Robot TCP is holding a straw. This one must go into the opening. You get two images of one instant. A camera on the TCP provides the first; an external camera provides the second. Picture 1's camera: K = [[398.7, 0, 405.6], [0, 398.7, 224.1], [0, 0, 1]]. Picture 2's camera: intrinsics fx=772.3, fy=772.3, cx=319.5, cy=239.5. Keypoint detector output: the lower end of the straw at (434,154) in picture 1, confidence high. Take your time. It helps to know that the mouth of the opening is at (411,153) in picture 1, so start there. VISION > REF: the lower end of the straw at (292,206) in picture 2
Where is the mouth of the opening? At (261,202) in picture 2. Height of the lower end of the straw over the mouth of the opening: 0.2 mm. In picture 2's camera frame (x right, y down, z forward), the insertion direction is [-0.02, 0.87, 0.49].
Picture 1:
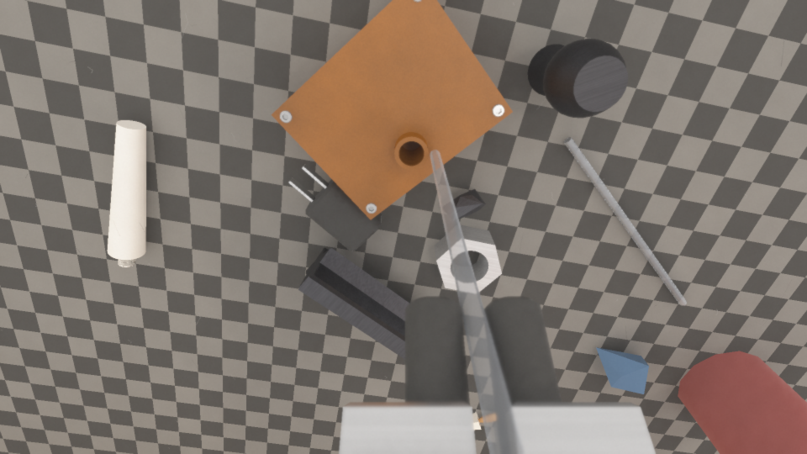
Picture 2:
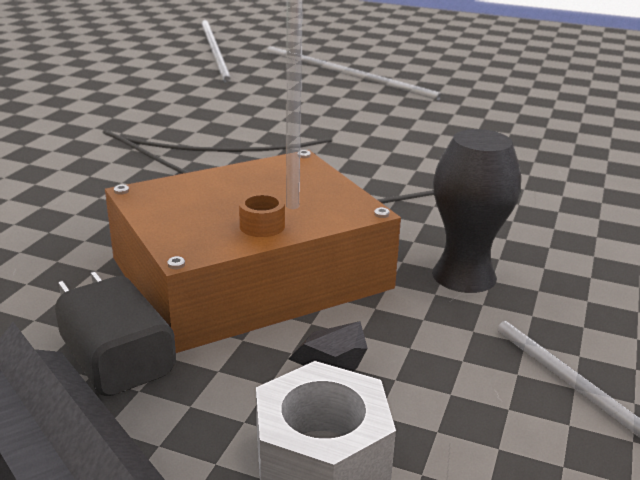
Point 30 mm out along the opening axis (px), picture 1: (412,172)
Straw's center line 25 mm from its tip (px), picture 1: (438,170)
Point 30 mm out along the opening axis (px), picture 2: (260,127)
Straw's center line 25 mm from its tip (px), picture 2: (293,143)
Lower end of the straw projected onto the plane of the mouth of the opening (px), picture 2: (292,206)
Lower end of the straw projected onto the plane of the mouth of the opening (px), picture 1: (434,154)
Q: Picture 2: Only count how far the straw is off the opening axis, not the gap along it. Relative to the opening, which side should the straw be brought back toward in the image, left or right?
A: Left
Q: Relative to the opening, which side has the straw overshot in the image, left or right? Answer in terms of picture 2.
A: Right
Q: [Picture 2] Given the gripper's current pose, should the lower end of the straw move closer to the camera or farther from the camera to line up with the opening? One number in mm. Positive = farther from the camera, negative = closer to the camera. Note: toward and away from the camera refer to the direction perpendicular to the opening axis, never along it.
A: 3.1
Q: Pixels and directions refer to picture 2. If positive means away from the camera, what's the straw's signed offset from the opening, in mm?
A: -3.1 mm
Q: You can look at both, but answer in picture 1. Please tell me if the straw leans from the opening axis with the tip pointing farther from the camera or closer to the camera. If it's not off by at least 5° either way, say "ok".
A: ok
